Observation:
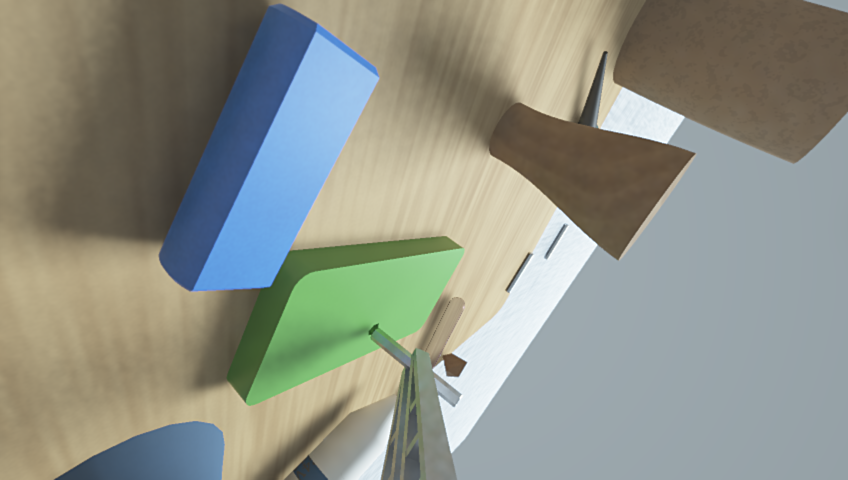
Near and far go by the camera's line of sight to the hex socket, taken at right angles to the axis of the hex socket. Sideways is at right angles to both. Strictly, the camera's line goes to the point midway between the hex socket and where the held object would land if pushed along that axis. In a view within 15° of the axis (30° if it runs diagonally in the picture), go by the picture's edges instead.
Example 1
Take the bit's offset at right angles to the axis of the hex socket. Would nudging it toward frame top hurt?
No
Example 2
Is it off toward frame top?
No
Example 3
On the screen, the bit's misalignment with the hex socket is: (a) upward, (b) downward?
(b) downward
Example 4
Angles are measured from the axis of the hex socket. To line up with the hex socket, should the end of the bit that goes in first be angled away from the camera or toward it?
away
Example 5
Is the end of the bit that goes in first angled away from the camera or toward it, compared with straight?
toward
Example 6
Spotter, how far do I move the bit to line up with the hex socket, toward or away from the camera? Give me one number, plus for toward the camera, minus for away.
-2.1 mm
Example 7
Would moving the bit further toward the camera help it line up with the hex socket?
No
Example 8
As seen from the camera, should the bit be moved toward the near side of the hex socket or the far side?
far
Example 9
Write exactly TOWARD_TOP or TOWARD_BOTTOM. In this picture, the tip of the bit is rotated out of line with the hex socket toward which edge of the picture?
TOWARD_BOTTOM
